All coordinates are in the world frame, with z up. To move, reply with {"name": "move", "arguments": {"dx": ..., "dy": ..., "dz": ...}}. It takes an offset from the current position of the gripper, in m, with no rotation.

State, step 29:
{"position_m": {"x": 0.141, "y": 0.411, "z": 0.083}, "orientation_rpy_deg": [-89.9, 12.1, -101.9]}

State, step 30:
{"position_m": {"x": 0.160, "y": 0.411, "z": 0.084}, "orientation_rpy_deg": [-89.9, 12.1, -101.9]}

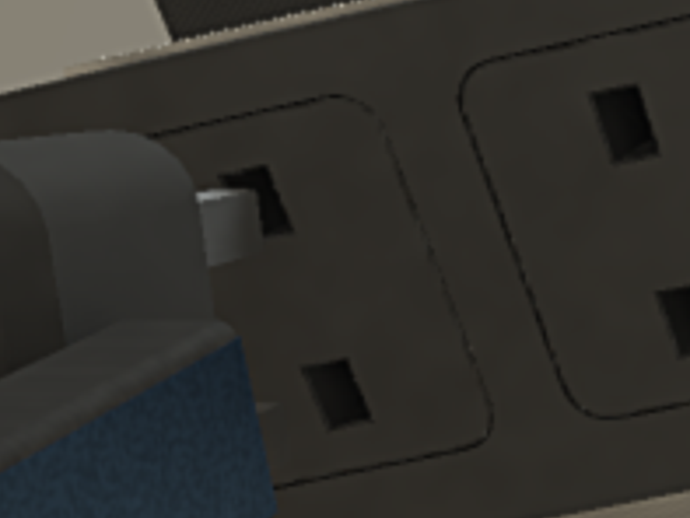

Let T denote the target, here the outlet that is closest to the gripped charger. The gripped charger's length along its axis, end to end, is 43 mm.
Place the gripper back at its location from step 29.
{"name": "move", "arguments": {"dx": -0.019, "dy": 0.000, "dz": -0.001}}
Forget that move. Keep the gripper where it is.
{"name": "move", "arguments": {"dx": 0.000, "dy": 0.000, "dz": 0.000}}
